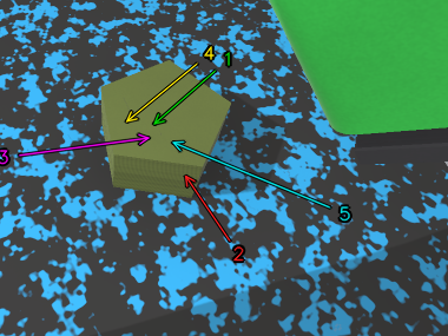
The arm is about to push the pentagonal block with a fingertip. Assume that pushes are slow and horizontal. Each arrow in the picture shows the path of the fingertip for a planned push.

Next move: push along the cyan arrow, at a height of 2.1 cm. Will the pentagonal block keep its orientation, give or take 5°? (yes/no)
no
